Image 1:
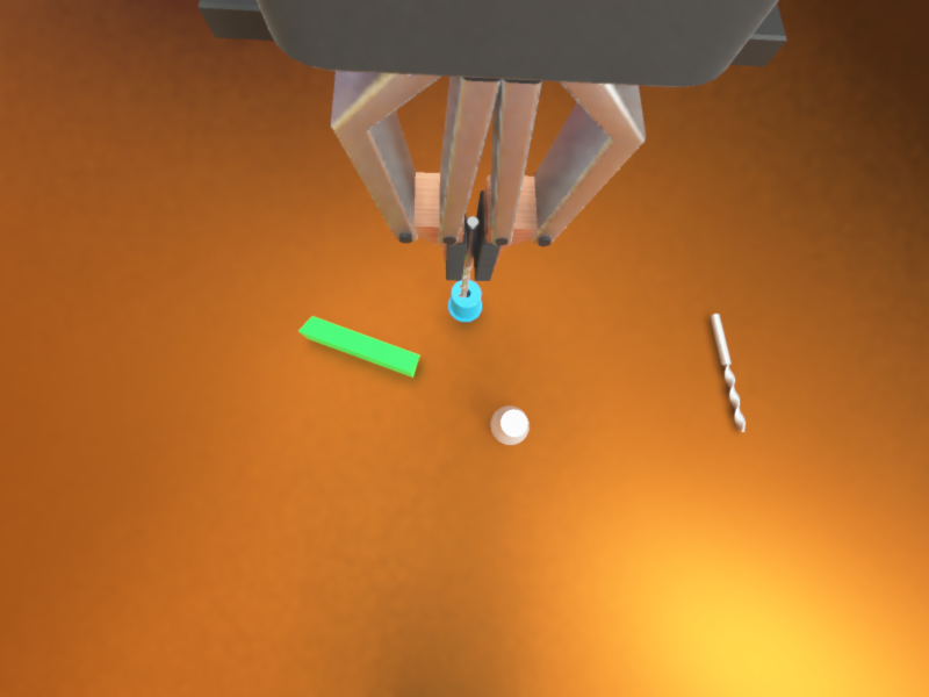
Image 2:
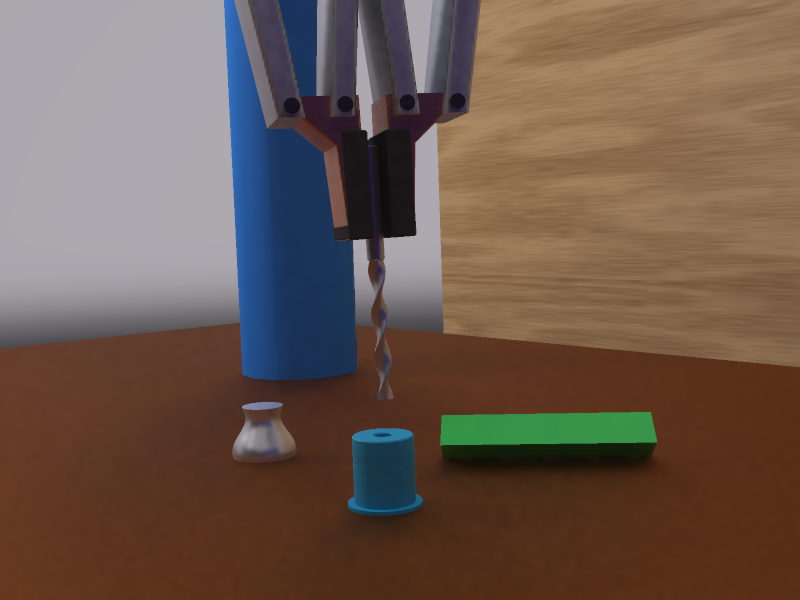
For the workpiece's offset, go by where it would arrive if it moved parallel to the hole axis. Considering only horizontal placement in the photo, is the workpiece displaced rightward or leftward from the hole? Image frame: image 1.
It's displaced leftward.

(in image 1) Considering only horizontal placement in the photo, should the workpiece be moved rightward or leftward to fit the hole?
It should be moved rightward.

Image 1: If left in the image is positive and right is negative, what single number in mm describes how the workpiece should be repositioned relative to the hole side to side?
-2.1 mm

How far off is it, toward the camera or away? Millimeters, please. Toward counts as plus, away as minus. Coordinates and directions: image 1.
+6.1 mm

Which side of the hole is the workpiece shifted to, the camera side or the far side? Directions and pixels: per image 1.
The camera side, 6.1 mm.
